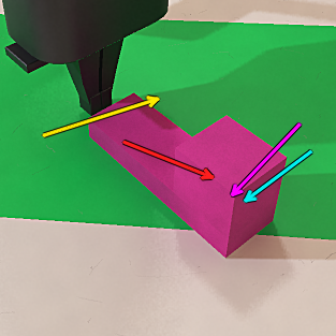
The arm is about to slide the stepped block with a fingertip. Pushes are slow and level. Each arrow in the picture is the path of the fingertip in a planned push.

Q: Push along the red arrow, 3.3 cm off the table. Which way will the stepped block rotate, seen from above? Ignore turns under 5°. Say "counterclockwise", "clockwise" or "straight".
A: counterclockwise
